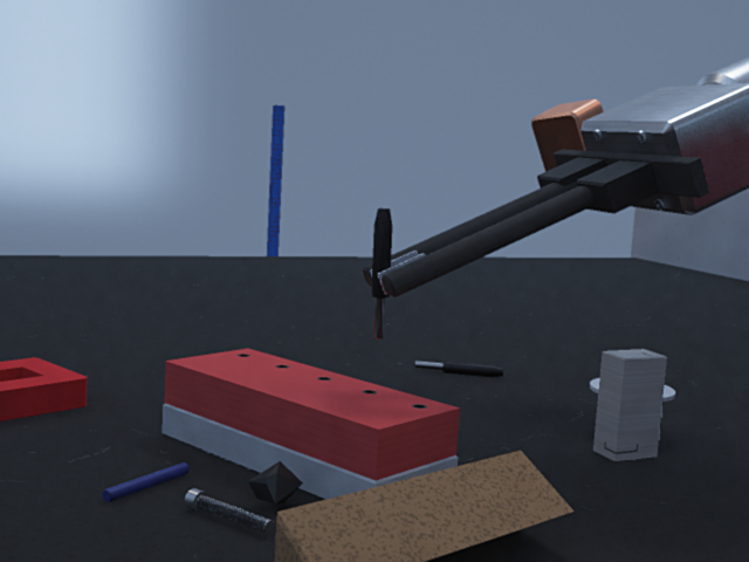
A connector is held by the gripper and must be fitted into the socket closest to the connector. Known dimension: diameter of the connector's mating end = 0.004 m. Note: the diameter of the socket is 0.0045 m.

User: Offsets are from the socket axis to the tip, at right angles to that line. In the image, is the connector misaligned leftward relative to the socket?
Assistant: No

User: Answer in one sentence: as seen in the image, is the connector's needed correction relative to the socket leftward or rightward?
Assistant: Its needed correction is leftward.

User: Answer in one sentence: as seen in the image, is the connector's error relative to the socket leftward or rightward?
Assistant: Its error is rightward.
